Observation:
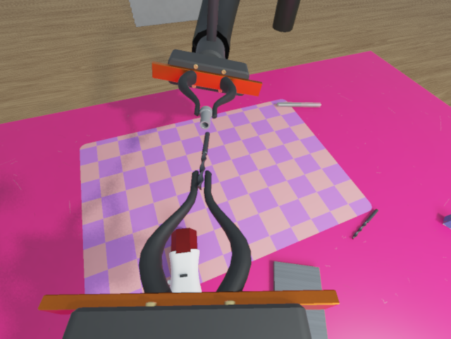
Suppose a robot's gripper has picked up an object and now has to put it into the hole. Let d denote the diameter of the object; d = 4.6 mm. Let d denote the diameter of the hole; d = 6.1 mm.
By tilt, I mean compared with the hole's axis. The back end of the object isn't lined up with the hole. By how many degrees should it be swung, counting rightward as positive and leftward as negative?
+3°

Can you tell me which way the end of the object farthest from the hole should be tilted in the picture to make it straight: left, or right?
Right

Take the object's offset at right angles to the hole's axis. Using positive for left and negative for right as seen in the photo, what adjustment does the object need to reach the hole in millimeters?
+2.8 mm

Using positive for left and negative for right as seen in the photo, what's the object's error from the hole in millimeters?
-2.8 mm

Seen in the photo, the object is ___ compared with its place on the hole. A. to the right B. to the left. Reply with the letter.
A

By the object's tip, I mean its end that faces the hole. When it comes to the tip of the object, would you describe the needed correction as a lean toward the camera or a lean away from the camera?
Toward
